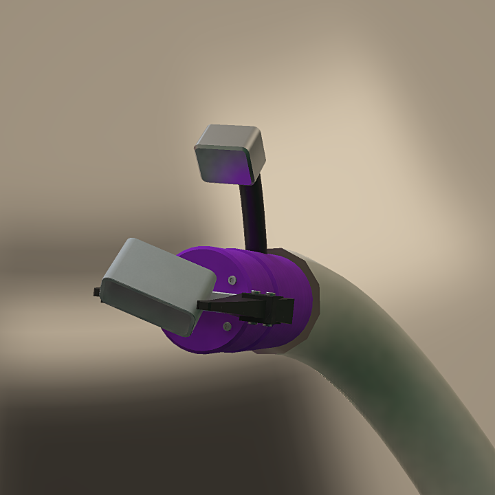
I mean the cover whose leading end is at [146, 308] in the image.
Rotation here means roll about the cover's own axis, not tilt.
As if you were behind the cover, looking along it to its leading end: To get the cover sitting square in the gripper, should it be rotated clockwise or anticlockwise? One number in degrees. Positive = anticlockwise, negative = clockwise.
-24.1
